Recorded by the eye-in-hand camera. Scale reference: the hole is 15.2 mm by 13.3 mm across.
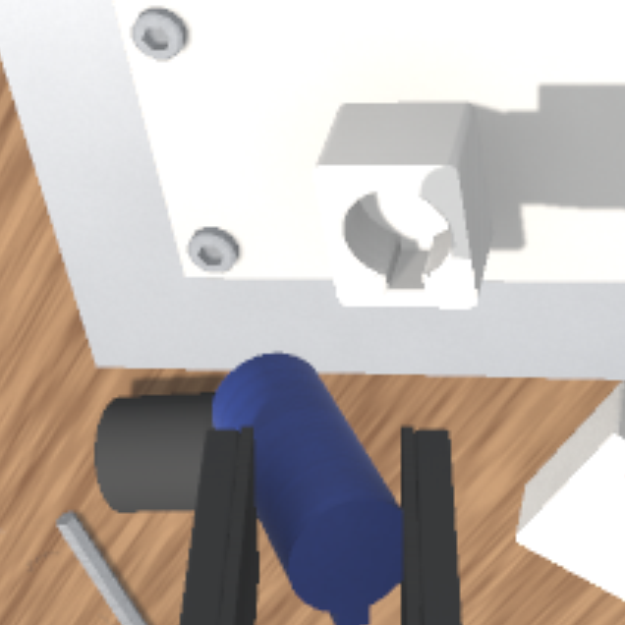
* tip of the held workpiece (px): (268, 404)
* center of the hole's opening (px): (396, 238)
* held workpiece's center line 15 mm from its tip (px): (312, 484)
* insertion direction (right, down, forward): [0.20, -0.57, 0.80]
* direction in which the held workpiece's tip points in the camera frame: [-0.32, -0.38, 0.87]
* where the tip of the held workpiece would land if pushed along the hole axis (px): (352, 177)
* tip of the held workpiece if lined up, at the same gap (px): (321, 470)

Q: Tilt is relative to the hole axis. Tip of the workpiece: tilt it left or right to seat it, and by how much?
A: Right by 26°

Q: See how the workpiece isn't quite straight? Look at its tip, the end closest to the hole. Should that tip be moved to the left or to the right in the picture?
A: Right

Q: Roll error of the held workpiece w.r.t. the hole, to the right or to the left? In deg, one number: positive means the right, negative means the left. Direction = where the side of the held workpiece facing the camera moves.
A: 8

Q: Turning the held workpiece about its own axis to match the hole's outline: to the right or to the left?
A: left

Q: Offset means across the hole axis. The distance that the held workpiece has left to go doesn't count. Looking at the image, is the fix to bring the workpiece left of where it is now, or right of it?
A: The fix is to bring it right.

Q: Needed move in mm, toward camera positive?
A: -6 mm

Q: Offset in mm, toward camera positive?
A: 6 mm

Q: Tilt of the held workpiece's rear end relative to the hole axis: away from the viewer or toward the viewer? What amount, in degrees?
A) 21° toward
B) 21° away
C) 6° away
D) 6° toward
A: A

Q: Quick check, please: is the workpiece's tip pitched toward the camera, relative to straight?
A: No
